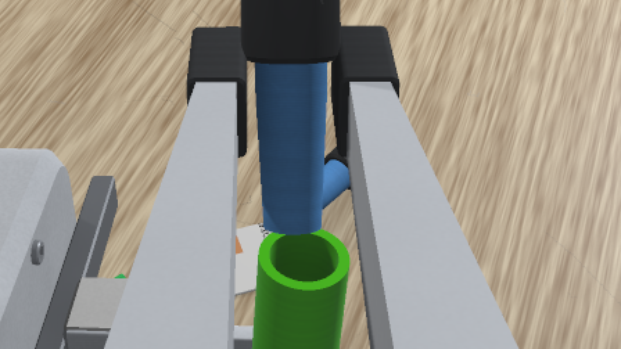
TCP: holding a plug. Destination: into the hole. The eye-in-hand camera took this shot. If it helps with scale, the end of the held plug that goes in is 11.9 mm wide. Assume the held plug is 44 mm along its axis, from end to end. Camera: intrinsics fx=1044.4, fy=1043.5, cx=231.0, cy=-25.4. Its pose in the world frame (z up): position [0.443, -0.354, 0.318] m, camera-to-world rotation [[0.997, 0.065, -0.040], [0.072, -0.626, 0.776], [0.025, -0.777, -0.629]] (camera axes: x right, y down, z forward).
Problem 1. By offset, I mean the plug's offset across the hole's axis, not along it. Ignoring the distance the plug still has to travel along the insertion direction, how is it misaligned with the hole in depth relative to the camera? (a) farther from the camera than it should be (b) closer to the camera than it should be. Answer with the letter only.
b

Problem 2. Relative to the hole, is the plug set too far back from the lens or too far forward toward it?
Too far forward toward the lens, 7 mm.

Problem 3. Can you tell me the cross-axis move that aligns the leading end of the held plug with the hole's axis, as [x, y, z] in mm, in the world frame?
[2.8, 6.7, -1.3]

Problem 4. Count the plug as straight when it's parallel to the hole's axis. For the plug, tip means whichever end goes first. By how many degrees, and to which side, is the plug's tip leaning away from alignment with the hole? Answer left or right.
6 degrees, right

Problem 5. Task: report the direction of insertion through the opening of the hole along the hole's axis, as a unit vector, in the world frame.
[0.00, -0.19, -0.98]

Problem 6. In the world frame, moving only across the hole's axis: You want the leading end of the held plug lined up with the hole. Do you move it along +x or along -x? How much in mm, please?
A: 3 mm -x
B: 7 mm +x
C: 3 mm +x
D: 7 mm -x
C

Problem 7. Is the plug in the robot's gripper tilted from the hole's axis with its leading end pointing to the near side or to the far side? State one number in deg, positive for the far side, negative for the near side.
-26

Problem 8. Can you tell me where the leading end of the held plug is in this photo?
(292, 226)

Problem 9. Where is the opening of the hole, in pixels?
(304, 256)

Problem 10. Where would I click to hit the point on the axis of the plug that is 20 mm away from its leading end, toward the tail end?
(291, 108)

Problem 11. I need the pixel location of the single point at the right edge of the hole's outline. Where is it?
(338, 260)

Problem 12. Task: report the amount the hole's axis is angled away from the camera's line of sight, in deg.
47°

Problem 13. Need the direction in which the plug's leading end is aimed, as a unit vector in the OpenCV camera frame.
[0.01, 1.00, 0.03]

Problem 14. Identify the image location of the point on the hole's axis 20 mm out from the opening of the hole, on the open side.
(312, 167)

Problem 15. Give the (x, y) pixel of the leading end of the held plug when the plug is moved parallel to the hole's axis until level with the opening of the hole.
(287, 282)

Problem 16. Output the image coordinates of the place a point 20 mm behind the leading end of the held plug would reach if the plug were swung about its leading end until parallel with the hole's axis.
(300, 130)

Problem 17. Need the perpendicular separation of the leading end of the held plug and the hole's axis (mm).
7 mm
